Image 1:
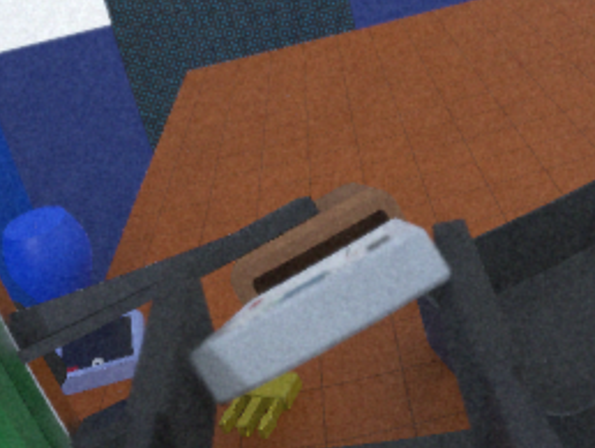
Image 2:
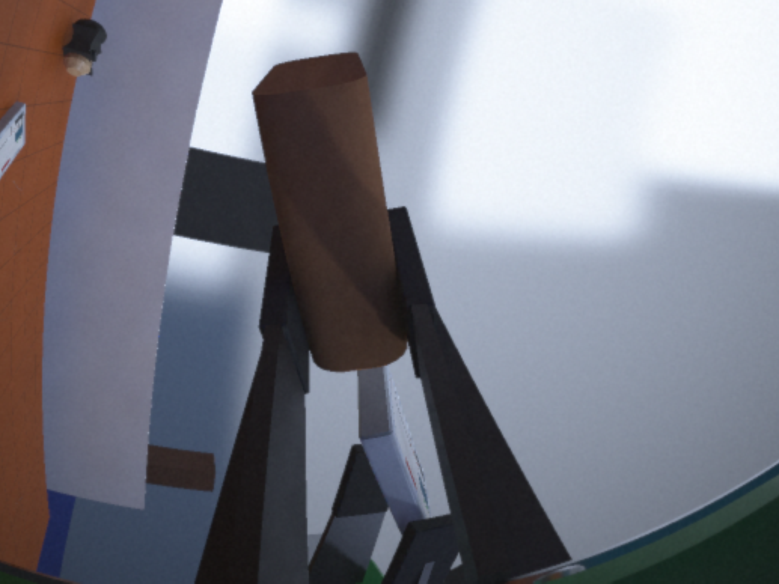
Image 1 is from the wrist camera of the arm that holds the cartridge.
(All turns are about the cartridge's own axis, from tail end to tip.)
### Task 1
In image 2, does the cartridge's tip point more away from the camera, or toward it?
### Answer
toward
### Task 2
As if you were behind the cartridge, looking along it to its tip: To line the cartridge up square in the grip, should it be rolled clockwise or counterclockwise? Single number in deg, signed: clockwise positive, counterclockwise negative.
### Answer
22.5
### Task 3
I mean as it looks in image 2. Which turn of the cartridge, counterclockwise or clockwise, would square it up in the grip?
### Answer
counterclockwise
